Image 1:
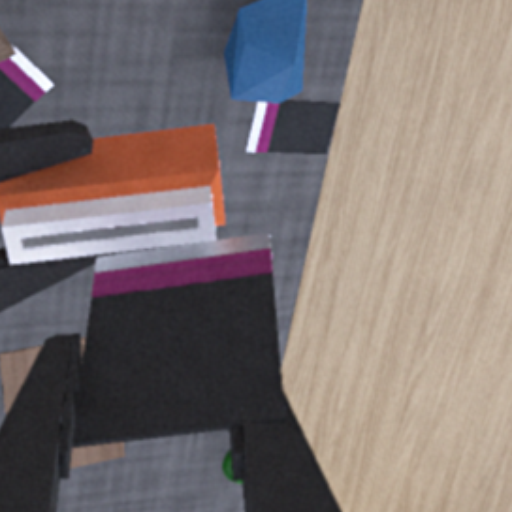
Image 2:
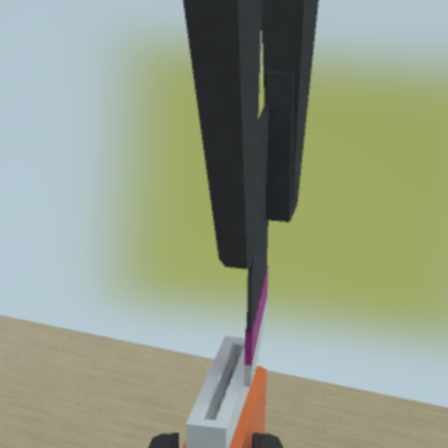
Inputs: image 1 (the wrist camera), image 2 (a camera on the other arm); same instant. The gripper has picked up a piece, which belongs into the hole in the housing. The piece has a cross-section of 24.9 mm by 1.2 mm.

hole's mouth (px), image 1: (109, 234)
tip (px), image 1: (182, 248)
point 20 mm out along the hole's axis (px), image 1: (103, 314)
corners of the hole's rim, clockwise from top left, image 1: (20, 239), (197, 218), (199, 229), (22, 249)
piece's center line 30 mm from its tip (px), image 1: (178, 379)
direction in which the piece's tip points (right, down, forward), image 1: [0.03, -0.55, 0.83]
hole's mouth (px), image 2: (225, 377)
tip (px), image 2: (256, 348)
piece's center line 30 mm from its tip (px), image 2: (260, 179)
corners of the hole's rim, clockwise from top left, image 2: (234, 342), (244, 343), (214, 419), (203, 417)
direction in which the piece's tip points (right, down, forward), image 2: [0.00, 0.85, 0.53]
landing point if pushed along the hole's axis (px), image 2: (256, 351)
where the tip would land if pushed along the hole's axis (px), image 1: (182, 246)
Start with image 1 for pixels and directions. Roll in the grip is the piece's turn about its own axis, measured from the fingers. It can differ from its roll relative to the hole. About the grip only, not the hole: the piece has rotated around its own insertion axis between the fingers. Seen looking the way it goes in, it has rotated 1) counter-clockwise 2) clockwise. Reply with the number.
1
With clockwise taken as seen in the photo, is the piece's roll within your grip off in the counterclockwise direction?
Yes
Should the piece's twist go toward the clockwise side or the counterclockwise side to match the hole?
clockwise
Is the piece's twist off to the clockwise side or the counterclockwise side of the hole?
counterclockwise
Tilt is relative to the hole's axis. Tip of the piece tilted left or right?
Right
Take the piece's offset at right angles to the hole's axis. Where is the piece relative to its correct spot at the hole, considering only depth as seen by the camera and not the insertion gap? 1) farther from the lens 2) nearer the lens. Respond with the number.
1
